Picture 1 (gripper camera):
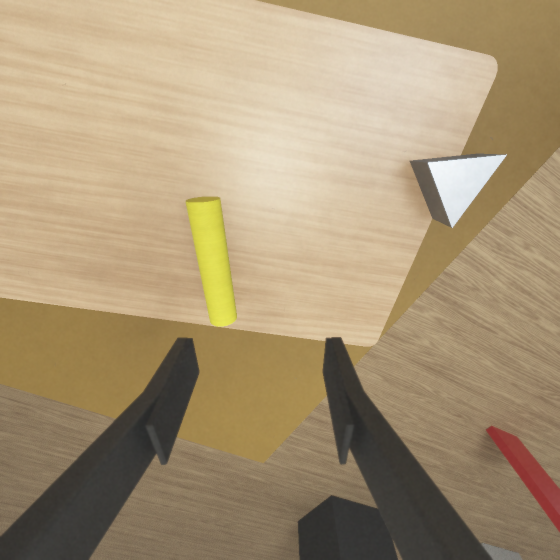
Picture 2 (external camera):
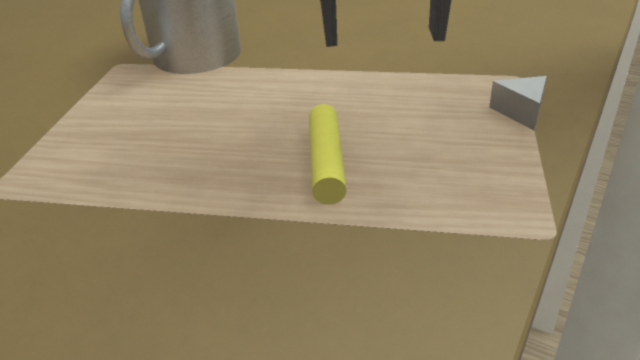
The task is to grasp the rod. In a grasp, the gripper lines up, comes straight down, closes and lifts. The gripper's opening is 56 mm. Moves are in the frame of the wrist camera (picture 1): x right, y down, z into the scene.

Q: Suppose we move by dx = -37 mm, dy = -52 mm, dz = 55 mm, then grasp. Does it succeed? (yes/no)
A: no
